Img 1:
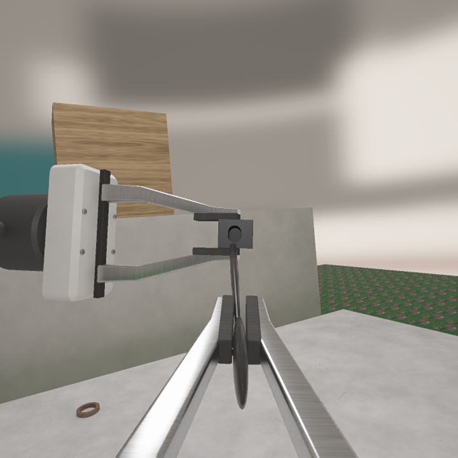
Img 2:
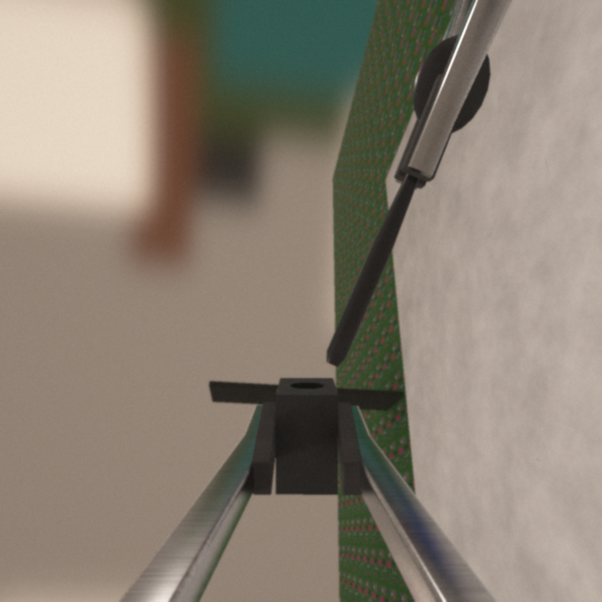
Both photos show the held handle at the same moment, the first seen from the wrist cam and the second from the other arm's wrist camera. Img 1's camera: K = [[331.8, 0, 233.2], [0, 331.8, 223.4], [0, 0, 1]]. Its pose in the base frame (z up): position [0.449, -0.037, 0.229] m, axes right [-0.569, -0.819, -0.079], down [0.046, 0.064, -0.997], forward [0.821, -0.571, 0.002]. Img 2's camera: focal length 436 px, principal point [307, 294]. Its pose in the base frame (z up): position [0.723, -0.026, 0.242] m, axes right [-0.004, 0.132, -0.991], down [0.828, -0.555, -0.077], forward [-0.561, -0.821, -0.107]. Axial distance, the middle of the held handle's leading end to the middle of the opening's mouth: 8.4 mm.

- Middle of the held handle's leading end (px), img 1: [232, 246]
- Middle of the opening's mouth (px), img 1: [234, 233]
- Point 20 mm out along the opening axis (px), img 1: [234, 232]
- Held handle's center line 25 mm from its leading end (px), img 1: [233, 260]
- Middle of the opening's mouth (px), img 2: [307, 385]
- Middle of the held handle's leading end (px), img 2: [332, 364]
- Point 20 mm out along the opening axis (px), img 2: [307, 333]
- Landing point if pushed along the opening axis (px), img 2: [332, 386]
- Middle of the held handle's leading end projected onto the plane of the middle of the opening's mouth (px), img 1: [232, 246]
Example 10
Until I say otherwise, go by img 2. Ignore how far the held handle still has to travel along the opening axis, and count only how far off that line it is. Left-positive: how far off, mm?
-9.5 mm
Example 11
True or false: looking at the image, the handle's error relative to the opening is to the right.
True
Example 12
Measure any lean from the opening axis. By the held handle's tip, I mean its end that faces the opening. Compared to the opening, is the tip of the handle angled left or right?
Left.
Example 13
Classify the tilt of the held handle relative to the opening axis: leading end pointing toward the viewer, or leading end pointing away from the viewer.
Toward
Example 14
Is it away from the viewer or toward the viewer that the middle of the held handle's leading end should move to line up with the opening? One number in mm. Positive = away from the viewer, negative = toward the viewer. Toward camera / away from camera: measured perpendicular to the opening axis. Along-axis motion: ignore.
0.7
